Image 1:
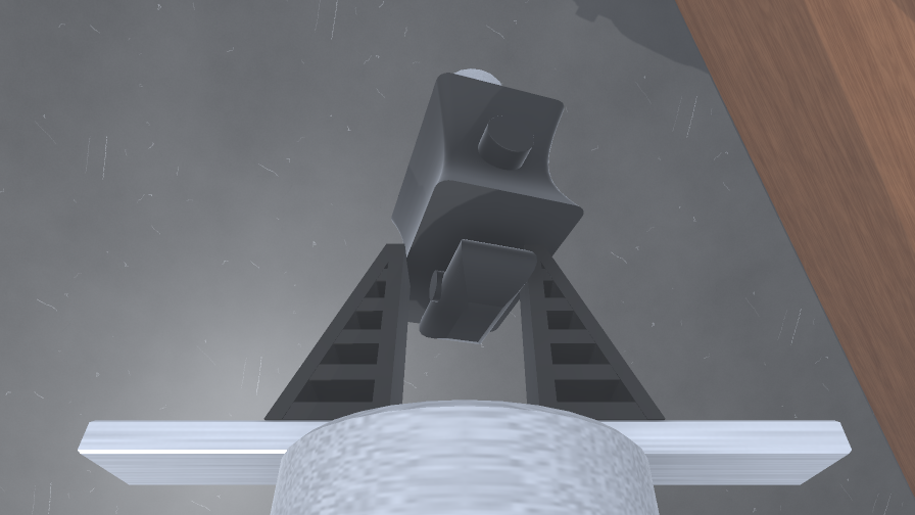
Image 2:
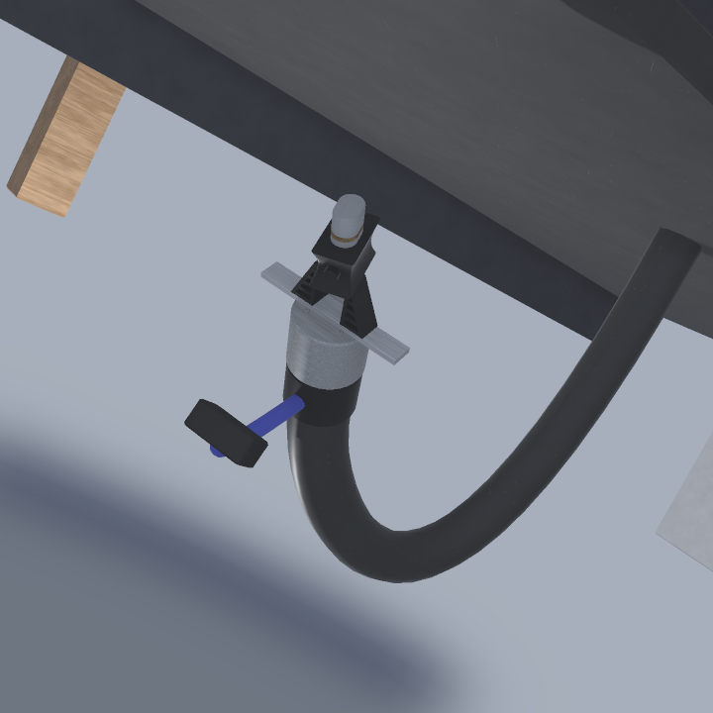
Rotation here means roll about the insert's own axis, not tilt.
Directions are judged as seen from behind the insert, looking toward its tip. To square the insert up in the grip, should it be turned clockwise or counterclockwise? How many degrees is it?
counterclockwise, 17.6 deg

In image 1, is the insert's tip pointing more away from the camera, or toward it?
away

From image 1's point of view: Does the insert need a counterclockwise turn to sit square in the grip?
yes
